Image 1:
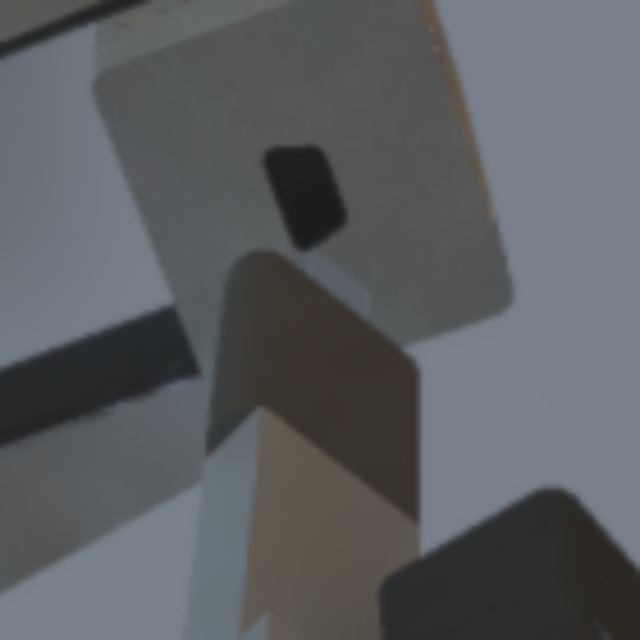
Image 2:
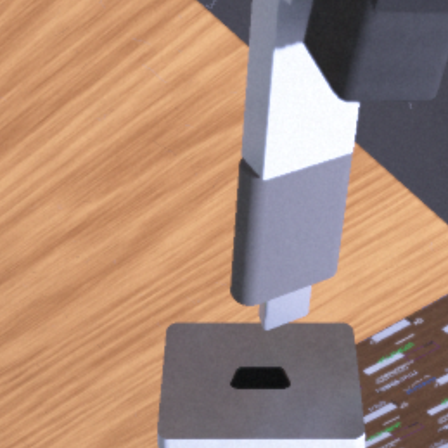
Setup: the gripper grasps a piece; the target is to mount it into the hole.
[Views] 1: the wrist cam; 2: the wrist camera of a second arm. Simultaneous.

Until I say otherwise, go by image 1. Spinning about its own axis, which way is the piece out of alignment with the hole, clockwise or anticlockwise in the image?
It's out anticlockwise.
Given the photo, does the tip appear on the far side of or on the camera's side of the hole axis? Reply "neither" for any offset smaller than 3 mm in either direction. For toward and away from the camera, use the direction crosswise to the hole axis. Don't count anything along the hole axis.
neither
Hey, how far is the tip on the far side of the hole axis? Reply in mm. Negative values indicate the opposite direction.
1.9
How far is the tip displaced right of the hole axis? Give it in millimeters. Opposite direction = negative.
0.5
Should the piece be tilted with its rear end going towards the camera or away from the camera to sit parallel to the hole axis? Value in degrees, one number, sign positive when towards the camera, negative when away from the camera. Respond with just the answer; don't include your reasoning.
5
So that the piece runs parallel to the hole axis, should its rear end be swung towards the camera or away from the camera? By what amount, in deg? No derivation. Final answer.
Towards, 5°
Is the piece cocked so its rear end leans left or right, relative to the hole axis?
Left
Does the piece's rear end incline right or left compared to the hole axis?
Left
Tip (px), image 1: (327, 285)
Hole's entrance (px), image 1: (307, 194)
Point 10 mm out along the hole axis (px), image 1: (315, 268)
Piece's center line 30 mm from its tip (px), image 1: (304, 623)
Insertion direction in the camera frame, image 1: [0.01, -0.49, 0.87]
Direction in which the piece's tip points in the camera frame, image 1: [0.08, -0.57, 0.82]
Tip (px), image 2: (280, 315)
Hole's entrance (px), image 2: (260, 377)
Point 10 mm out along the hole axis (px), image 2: (260, 297)
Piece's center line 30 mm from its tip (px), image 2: (306, 58)
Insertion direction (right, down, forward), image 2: [0.00, 0.89, 0.45]
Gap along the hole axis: 7.8 mm
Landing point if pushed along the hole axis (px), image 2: (279, 377)
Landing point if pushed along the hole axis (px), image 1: (320, 227)
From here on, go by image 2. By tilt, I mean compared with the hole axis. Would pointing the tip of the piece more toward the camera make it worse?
No
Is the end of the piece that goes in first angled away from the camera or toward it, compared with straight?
away
